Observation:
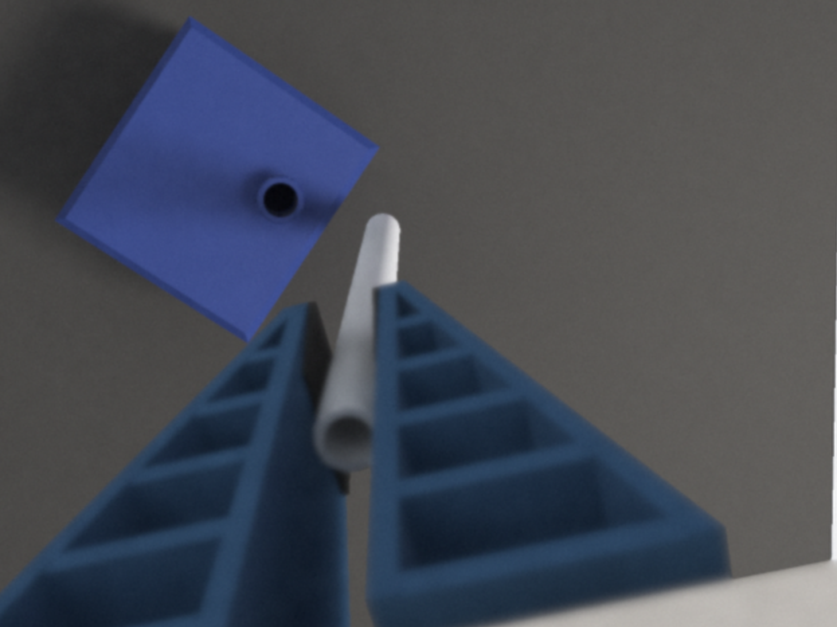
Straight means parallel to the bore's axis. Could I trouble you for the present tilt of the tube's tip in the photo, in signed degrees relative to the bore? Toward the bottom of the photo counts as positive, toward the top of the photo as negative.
-7°
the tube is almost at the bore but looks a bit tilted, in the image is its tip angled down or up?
its tip is angled up.
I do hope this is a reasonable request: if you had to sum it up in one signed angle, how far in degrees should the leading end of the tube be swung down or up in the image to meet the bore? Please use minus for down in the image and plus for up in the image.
-7°
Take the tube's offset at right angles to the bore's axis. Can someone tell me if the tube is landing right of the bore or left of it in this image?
It's landing right of it.
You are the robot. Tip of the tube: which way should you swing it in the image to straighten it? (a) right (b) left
b
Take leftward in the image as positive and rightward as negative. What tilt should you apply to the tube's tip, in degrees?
8°
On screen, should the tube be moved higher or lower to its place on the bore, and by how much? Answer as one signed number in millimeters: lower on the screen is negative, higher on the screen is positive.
+6.3 mm
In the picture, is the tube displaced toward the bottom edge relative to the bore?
Yes
